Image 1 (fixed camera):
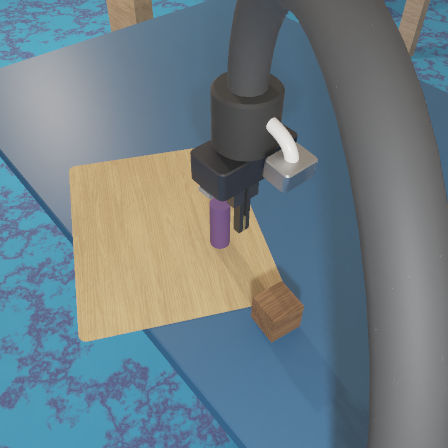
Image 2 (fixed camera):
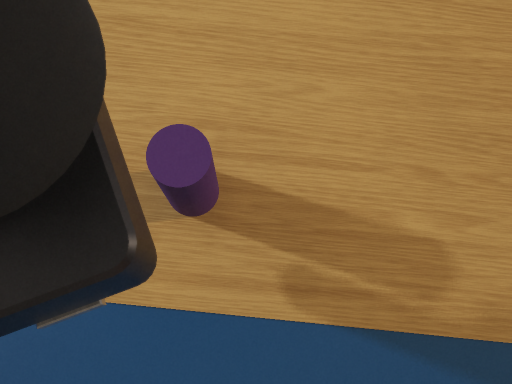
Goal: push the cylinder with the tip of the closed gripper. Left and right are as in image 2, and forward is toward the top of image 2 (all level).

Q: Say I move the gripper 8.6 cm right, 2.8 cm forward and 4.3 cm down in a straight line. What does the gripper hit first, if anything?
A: The cylinder
